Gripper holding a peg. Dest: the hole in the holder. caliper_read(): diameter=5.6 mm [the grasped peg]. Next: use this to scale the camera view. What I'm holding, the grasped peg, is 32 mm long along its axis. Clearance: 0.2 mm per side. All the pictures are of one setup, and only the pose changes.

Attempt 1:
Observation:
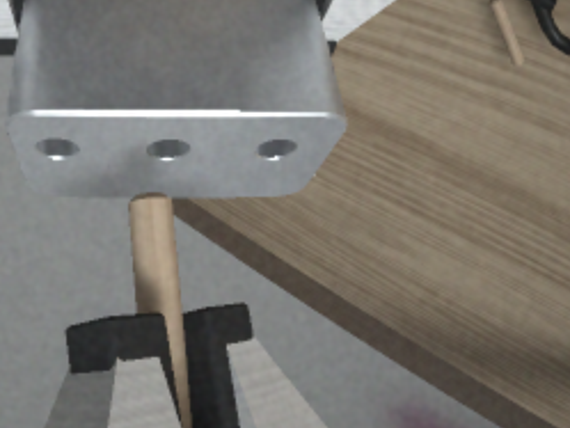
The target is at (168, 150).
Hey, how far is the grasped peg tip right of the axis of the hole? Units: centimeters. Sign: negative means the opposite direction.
-0.28
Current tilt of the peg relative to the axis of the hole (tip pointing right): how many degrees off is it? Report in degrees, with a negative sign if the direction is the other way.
-4
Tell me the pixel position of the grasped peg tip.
(149, 195)
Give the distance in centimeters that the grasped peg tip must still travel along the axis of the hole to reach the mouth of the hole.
0.96 cm

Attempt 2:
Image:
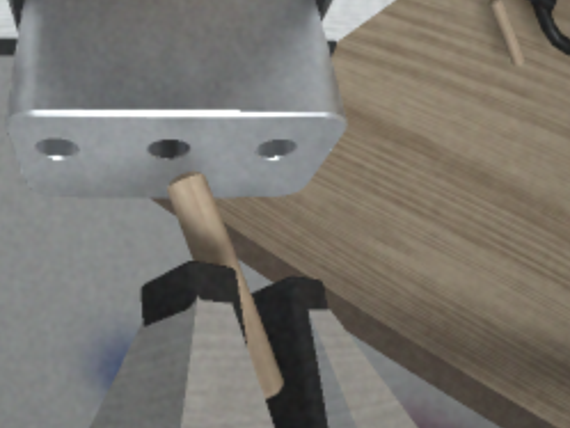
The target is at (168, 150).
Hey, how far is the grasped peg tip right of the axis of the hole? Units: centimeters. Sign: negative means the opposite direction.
0.20
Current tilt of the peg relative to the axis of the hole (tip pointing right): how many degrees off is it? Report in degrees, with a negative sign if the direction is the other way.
-18
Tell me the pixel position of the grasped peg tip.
(183, 176)
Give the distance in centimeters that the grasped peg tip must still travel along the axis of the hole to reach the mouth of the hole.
0.55 cm

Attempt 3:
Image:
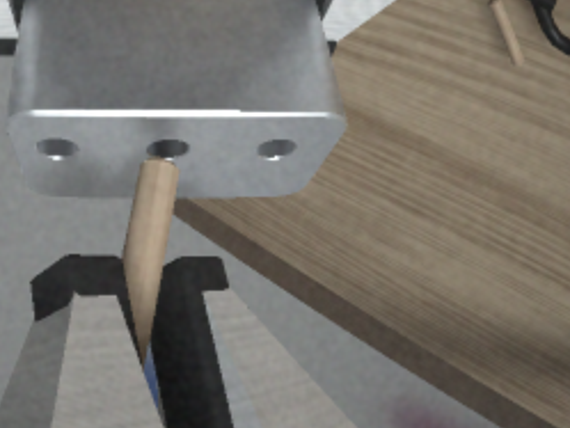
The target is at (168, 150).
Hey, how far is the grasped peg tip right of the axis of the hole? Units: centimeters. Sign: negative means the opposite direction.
-0.11
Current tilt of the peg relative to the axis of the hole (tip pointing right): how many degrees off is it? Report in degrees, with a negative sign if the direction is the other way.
11
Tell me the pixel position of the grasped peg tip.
(160, 162)
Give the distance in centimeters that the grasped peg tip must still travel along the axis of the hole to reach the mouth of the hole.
0.28 cm

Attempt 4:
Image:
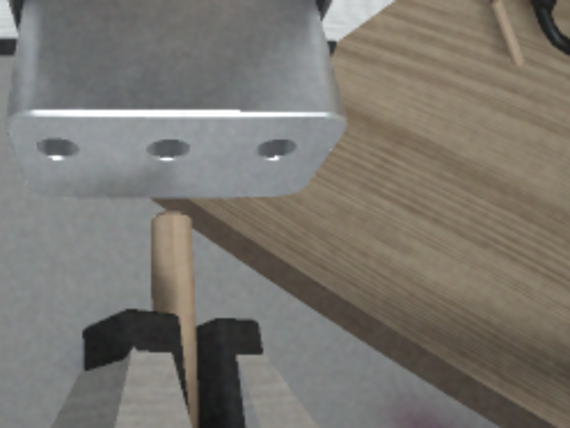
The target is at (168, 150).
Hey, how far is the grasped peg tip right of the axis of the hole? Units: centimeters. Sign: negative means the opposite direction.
0.00
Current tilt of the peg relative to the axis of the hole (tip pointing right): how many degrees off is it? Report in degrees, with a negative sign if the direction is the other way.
0
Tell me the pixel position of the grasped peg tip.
(170, 215)
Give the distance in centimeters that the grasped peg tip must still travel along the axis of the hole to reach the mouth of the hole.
1.01 cm
